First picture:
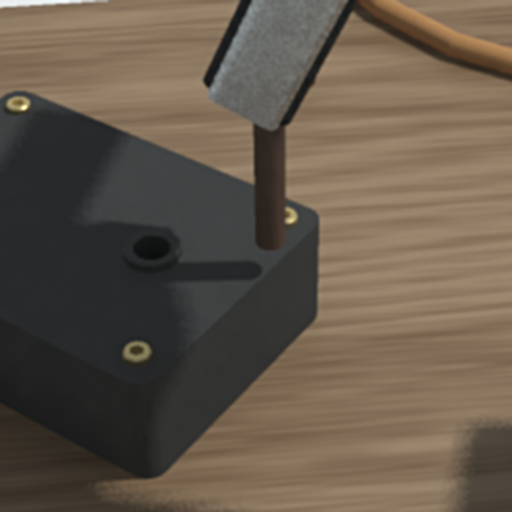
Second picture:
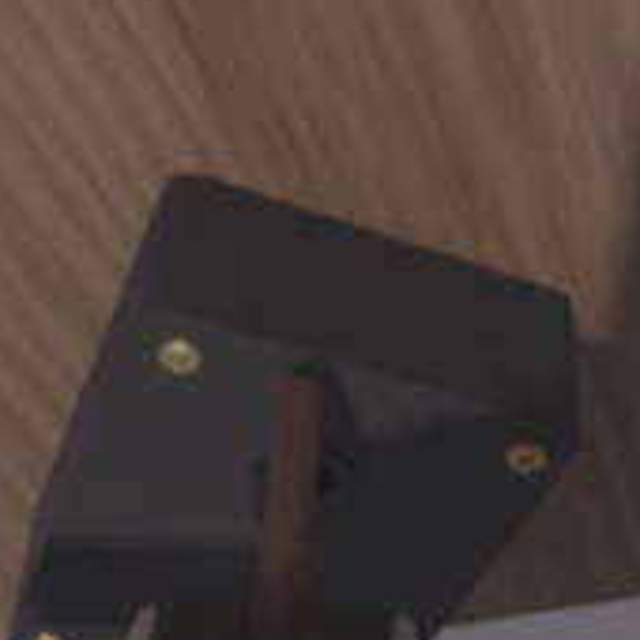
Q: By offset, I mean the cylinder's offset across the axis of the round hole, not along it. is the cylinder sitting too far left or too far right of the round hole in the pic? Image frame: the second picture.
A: too far left
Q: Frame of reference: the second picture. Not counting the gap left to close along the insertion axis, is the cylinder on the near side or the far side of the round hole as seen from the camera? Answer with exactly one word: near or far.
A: near
